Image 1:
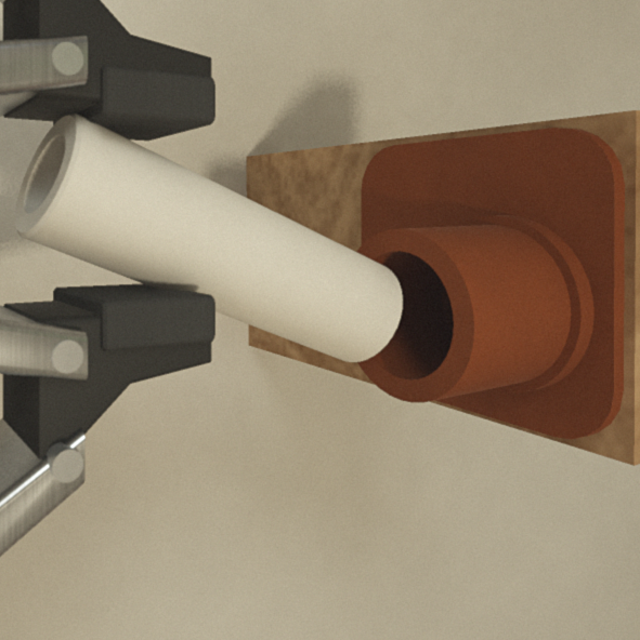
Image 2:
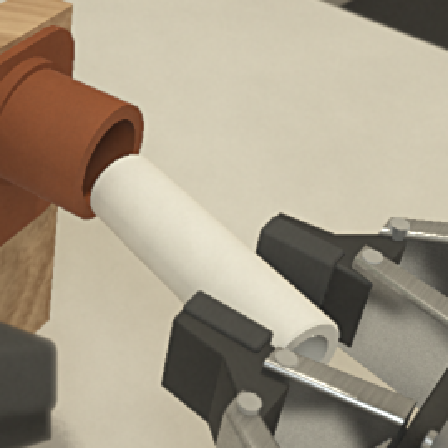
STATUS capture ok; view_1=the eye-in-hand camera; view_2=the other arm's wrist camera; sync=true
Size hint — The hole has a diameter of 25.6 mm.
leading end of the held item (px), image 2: (122, 187)
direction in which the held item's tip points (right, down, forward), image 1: [0.81, 0.36, 0.46]

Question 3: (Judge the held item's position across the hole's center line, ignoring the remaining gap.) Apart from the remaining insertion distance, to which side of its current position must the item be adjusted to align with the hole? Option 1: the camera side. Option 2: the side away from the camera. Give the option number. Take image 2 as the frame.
1

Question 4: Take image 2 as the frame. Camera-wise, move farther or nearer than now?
Nearer
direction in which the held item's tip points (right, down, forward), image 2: [-0.46, -0.49, 0.74]

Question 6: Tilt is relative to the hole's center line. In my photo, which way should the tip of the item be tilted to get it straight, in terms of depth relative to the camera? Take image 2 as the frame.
Toward the camera
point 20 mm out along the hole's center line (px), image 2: (172, 192)
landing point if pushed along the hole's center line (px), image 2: (107, 180)
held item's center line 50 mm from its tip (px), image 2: (240, 299)
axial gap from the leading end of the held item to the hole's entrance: 5.2 mm
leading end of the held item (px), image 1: (359, 311)
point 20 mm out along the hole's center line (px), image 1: (321, 324)
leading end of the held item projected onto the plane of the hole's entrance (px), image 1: (378, 309)
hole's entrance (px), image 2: (109, 162)
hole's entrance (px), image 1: (400, 314)
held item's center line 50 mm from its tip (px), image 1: (158, 223)

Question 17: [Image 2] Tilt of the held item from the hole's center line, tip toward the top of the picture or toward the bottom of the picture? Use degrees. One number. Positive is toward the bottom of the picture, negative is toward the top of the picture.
-13

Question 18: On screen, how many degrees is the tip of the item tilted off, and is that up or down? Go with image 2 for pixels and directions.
13°, up

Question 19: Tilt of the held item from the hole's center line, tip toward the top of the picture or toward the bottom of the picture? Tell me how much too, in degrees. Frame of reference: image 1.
down, 22°

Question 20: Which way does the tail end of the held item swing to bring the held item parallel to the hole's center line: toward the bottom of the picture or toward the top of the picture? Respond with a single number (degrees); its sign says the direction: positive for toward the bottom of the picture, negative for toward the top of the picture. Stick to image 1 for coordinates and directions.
22
